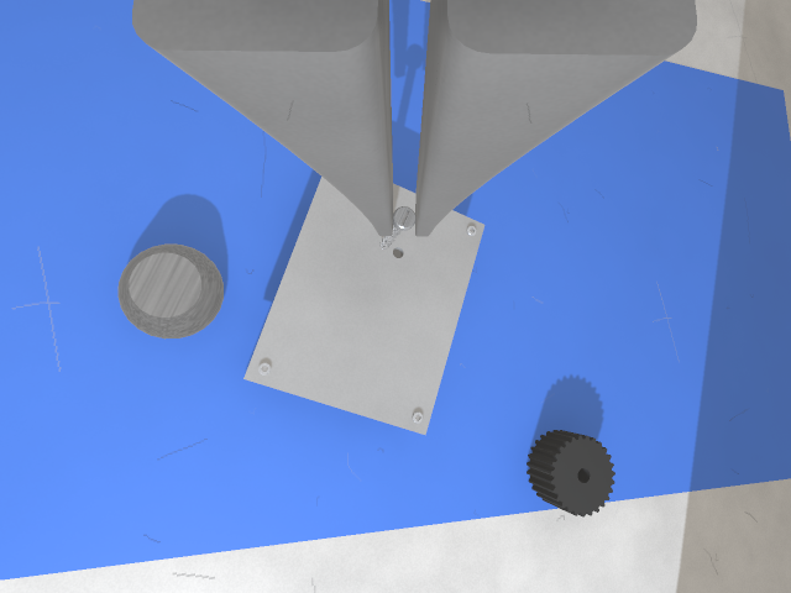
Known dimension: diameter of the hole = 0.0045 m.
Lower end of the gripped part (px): (384, 244)
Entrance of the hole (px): (398, 252)
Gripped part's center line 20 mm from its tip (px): (396, 229)
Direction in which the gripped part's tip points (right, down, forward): [-0.23, 0.16, 0.96]
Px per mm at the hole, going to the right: 2.4
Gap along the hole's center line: 3.1 mm
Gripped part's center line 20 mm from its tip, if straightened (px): (400, 230)
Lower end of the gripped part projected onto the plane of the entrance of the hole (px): (382, 246)
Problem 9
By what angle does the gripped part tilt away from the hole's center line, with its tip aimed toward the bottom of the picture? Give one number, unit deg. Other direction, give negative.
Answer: +1
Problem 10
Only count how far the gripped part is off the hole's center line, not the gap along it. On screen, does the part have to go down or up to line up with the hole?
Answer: Down
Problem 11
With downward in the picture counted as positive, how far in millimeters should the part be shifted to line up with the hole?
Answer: +2.0 mm
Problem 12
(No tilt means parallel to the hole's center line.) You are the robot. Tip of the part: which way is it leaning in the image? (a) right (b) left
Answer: a
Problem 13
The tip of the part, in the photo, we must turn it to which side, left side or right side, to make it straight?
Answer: left
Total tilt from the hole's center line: 4 degrees
